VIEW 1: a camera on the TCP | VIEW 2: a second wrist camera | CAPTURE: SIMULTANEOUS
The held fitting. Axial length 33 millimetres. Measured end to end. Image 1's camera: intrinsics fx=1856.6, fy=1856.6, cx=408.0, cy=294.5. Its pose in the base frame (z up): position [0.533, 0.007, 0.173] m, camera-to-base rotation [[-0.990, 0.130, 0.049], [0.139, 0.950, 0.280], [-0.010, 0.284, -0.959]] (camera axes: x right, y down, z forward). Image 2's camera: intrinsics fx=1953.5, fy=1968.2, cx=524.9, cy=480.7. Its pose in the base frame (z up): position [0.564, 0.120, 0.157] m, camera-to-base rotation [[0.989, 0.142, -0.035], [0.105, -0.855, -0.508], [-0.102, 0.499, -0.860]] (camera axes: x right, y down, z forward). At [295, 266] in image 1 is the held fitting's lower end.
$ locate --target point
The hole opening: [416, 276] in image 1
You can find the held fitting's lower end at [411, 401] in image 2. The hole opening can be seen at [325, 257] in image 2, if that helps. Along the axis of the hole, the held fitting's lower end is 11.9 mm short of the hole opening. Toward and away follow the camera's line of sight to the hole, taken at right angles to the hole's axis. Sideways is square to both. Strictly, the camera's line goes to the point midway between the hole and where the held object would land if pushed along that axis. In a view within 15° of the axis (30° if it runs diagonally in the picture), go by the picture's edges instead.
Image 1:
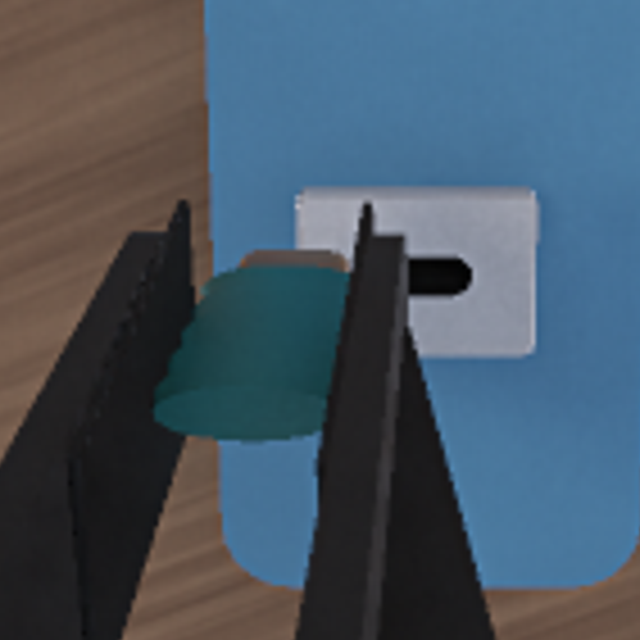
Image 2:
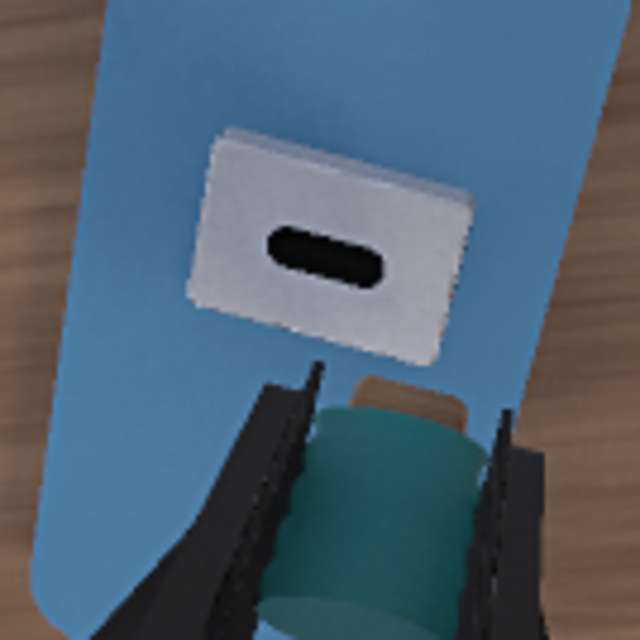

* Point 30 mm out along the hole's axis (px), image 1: [414, 386]
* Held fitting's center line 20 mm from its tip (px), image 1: [268, 348]
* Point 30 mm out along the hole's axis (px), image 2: [243, 433]
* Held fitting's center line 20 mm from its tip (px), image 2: [378, 530]
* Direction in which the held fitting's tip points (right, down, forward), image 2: [0.06, -0.48, 0.88]
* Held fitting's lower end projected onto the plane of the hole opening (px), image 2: [432, 334]
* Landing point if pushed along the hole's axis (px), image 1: [304, 230]
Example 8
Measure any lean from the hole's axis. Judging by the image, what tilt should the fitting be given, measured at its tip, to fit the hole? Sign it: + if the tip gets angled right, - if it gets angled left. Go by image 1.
-2°
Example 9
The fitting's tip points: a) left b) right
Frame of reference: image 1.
b
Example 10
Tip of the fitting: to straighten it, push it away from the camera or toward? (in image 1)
Away
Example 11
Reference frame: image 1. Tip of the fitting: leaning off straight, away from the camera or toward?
Toward
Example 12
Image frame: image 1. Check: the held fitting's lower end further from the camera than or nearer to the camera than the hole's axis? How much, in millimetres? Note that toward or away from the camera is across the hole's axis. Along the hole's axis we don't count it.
2.9 mm nearer
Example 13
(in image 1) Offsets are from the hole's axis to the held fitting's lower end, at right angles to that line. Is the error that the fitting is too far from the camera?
No
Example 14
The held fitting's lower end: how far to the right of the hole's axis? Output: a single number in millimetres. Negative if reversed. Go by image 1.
-10.5
